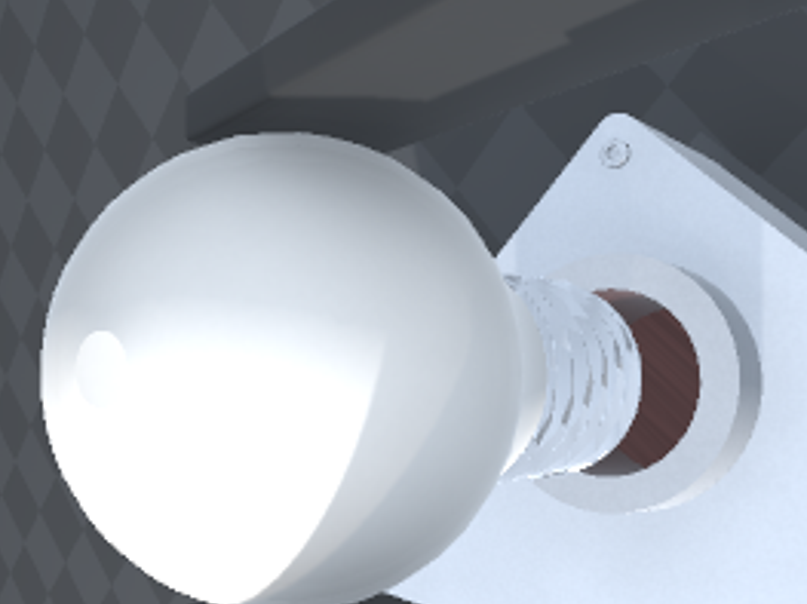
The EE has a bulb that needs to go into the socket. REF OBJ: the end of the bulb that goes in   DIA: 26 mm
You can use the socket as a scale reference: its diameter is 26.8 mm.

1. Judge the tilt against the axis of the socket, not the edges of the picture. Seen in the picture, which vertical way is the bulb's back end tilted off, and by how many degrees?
Down, 3°

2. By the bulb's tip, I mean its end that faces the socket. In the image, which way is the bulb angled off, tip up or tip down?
Tip up

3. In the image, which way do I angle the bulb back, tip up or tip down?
Tip down
